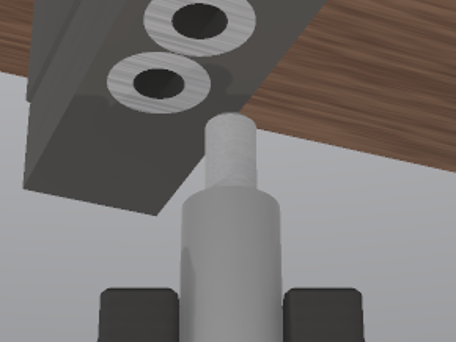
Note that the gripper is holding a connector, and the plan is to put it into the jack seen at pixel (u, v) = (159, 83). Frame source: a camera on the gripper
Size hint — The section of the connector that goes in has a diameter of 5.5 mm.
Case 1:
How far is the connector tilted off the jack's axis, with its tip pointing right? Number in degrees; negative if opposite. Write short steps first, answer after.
Tip at (230, 121)
20 mm back along its center line: (231, 289)
If it were straight, that would be at (233, 288)
The difference has a component of 2.1 px left
At about 9.94 px/mm, that's 2.1 / 9.94 = 0.2 mm
Its rear end leans asin(0.2 / 20) = 1° that way, so its tip points right
=> 1
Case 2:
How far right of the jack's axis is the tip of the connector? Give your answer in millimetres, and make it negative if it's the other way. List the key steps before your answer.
Tip at (230, 121), jack at (159, 83)
Gap along the axis ≈ 7.8 mm
Pushed straight in, it lands at (230, 63)
Its miss has a component of 70.9 px right
Scale that way ≈ 8.82 px/mm
Offset = 70.9 / 8.82 = 8.0 mm
=> 8.0
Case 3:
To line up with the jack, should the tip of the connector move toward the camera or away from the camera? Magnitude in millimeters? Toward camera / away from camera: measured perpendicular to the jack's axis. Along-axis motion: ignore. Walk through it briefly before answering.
Tip at (230, 121), jack at (159, 83)
Gap along the axis ≈ 7.8 mm
Pushed straight in, it lands at (230, 63)
Its miss has a component of 21.2 px toward the camera
Scale that way ≈ 5.31 px/mm
Offset = 21.2 / 5.31 = 4.0 mm
=> 4.0 mm away
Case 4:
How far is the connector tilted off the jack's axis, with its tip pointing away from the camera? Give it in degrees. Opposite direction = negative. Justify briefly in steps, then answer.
Tip at (230, 121)
20 mm back along its center line: (231, 289)
If it were straight, that would be at (233, 288)
The difference has a component of 0.9 px away from the camera
At about 4.28 px/mm, that's 0.9 / 4.28 = 0.2 mm
Its rear end leans asin(0.2 / 20) = 1° that way, so its tip points toward the camera
=> -1
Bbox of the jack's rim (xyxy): [133, 68, 184, 98]
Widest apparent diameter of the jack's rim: 52 px
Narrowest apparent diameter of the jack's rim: 31 px
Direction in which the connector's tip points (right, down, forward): [0.00, -0.90, 0.45]
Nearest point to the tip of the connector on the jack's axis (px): (157, 141)
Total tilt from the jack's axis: 1 deg
